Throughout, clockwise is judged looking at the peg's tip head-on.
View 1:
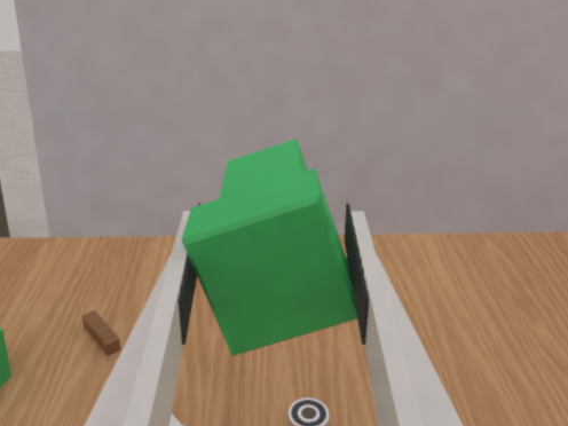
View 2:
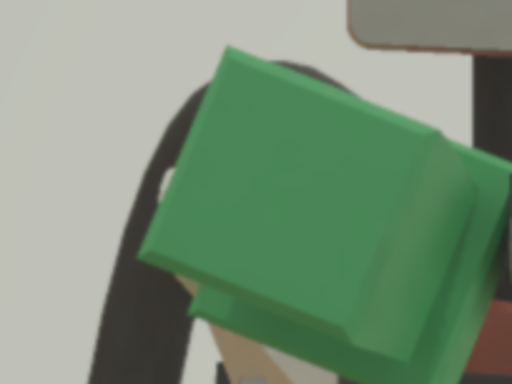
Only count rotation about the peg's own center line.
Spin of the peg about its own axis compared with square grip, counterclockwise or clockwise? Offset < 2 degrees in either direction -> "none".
Clockwise
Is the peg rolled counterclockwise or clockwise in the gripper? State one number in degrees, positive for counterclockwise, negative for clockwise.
-19
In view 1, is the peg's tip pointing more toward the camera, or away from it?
Away
